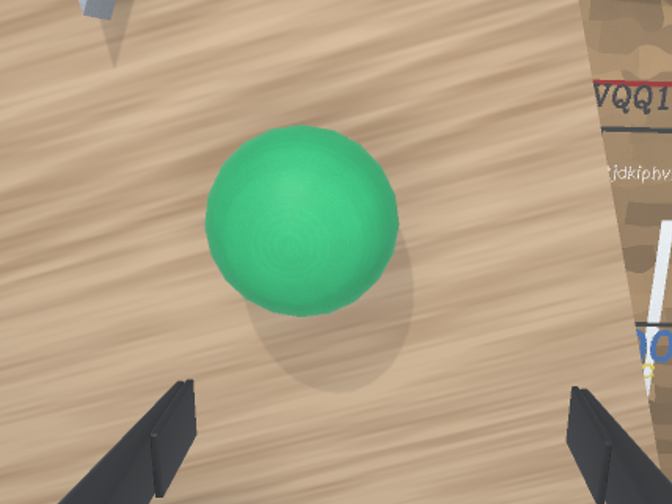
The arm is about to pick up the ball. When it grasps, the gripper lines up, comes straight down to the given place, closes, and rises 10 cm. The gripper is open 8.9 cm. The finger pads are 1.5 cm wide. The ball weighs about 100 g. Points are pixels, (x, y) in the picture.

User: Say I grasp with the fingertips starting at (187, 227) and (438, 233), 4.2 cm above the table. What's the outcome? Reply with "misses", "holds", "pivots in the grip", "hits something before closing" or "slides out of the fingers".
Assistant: holds
